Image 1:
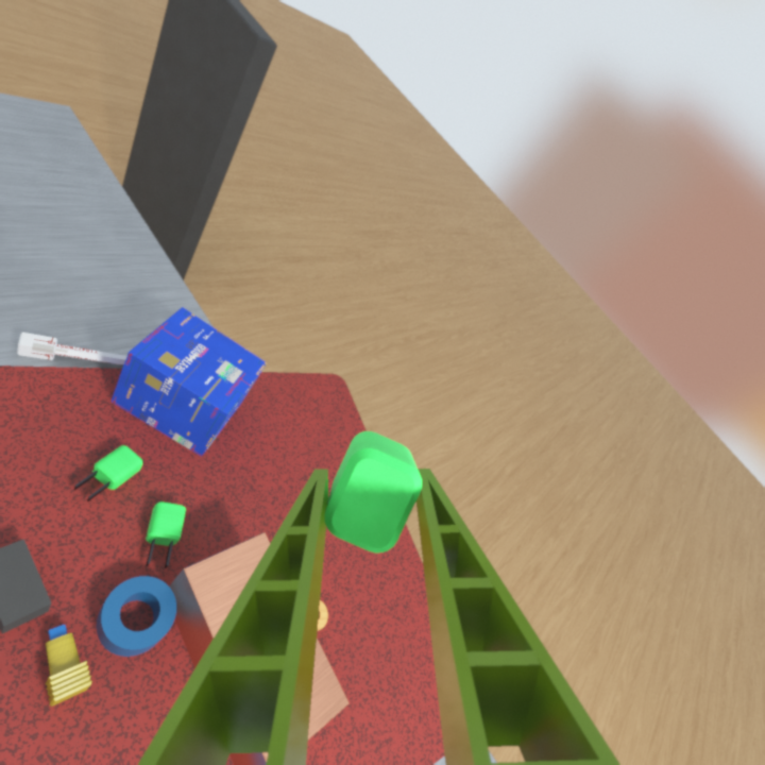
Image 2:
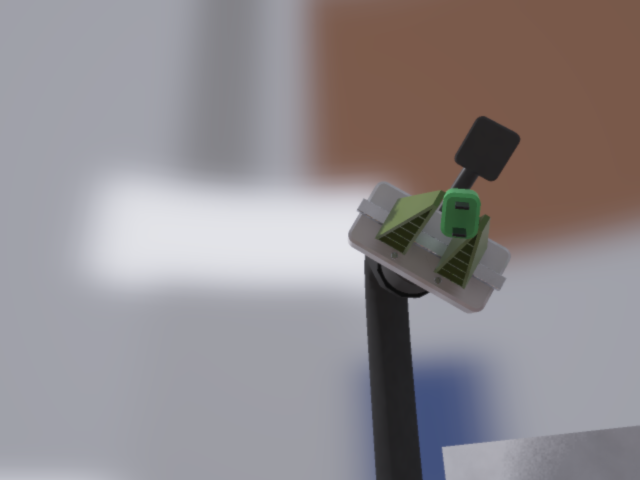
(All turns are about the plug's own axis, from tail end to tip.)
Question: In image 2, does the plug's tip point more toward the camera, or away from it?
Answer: toward
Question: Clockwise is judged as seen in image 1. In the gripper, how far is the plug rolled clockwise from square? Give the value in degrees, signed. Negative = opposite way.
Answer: 25
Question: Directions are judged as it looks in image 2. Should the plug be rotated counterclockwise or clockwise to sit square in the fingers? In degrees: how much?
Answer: 25° clockwise
